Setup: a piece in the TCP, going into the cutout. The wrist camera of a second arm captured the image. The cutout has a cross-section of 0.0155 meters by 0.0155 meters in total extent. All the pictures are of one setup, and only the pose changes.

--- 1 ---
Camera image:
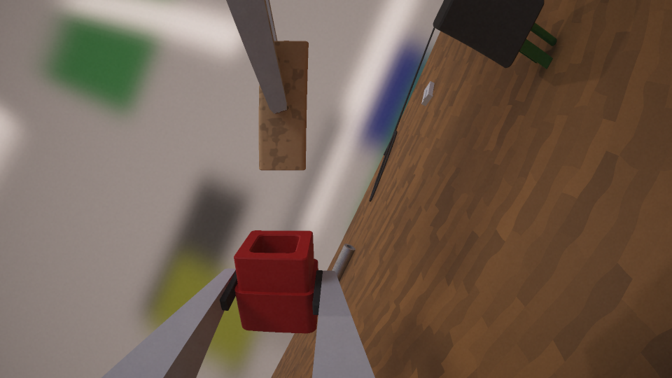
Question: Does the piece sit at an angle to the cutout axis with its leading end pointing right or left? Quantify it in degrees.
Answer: 2° left

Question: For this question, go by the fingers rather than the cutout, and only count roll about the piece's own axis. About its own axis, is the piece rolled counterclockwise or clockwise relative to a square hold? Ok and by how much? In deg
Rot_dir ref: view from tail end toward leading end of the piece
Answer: 0°

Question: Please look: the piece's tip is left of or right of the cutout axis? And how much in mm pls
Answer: 4 mm right

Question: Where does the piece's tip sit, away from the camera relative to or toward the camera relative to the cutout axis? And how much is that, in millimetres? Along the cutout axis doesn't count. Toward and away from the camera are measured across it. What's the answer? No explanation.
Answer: 1 mm toward
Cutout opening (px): x=275, y=243
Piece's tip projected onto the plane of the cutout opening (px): x=288, y=243
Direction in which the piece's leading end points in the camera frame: [-0.03, 0.97, 0.24]

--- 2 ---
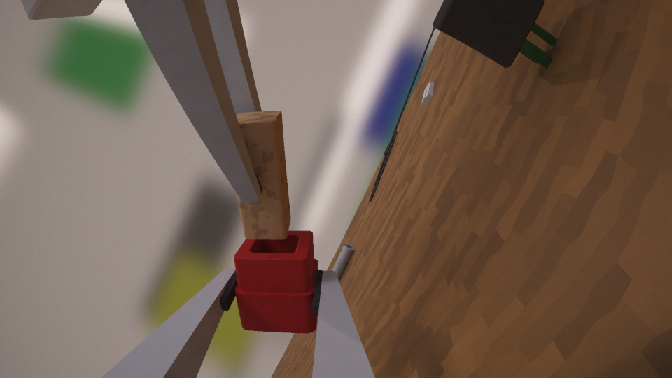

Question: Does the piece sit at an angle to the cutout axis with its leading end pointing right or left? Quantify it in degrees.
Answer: 3° right

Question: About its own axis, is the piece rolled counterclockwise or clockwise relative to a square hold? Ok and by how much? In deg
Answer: 0°

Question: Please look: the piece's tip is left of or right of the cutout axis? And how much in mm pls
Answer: 2 mm left

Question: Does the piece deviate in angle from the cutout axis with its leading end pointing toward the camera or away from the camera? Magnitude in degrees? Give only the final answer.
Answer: 12° away

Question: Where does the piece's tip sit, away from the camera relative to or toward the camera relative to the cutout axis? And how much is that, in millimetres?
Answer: 1 mm away
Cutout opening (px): x=275, y=243
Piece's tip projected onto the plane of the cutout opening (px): x=270, y=242
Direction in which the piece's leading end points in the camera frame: [0.02, 0.89, 0.45]

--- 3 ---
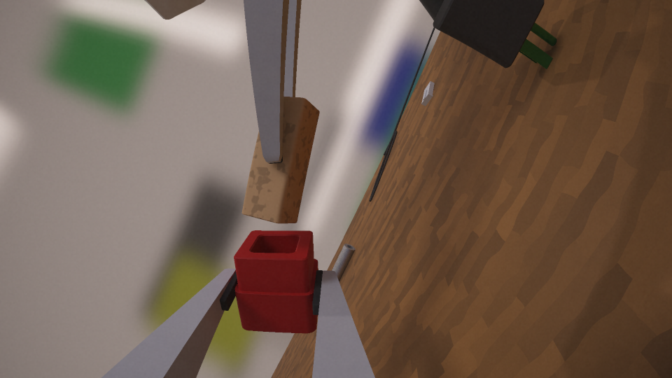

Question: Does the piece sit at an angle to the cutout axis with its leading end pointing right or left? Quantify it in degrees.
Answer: 15° left

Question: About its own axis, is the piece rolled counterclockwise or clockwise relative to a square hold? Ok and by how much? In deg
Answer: 18° clockwise

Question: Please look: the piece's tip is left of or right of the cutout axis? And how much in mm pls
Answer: 1 mm left

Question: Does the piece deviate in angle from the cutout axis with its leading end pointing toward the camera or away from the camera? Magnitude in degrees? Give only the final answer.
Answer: 13° toward

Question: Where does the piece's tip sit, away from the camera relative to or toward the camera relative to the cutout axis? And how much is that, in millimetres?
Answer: 4 mm toward
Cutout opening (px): x=275, y=243
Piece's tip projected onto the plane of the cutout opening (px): x=272, y=247
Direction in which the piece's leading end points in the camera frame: [-0.20, 0.98, -0.03]

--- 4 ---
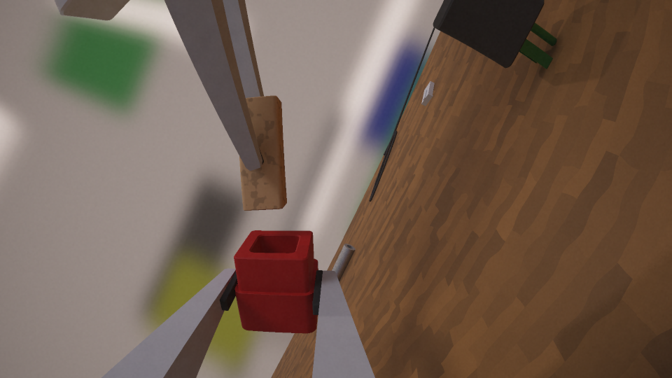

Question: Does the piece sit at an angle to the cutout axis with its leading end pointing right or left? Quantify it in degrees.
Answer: 0°

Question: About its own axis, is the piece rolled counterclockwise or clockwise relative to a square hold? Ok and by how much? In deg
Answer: 0°

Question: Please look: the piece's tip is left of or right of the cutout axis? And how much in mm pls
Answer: 2 mm left

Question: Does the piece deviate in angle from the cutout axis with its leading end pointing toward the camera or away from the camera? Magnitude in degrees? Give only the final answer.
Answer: 8° toward

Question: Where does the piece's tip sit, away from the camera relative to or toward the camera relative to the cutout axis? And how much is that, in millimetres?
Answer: 10 mm away
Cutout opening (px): x=275, y=243
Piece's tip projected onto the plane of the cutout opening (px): x=268, y=233
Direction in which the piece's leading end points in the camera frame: [0.05, 0.99, 0.10]

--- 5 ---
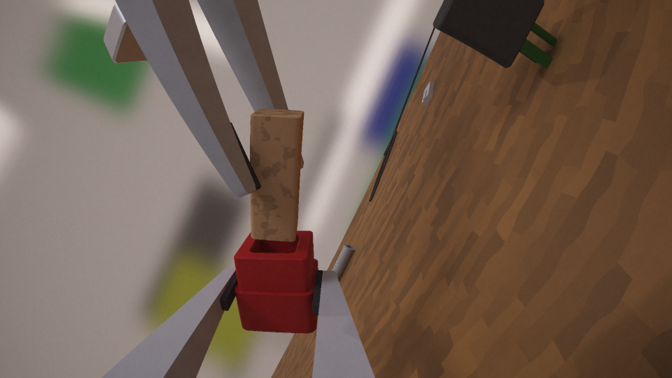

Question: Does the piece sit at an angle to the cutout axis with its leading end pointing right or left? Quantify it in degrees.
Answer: 4° left

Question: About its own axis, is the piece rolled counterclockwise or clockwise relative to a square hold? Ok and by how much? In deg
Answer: 28° counterclockwise

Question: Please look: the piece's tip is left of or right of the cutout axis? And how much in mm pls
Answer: 0 mm

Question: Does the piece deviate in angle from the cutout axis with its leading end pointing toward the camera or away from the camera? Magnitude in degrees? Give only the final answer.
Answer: 9° away

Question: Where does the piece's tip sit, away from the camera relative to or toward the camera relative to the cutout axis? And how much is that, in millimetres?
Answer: 2 mm toward
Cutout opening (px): x=275, y=243
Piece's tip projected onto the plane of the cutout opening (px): x=276, y=245
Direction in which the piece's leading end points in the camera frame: [-0.09, 0.93, 0.36]

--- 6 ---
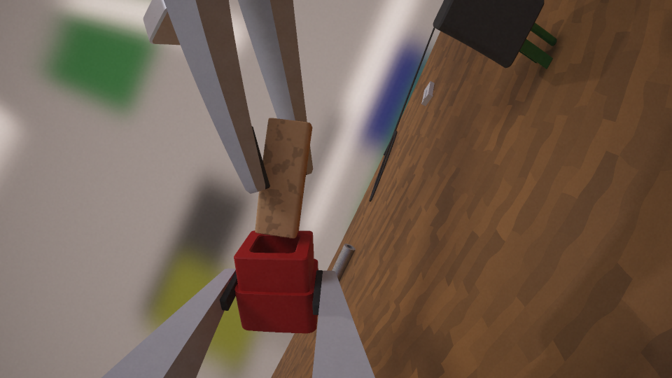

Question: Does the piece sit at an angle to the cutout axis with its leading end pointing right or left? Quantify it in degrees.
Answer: 10° left

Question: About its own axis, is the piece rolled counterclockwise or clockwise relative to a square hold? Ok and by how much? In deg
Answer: 30° counterclockwise

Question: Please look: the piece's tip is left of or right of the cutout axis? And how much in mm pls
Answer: 1 mm right

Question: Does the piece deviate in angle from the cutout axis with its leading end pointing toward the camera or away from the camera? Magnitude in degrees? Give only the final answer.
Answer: 7° toward

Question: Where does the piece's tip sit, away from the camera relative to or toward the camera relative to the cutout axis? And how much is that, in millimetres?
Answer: 5 mm away
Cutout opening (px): x=275, y=243
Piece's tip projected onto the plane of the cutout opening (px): x=278, y=237
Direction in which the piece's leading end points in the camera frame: [-0.14, 0.99, 0.09]
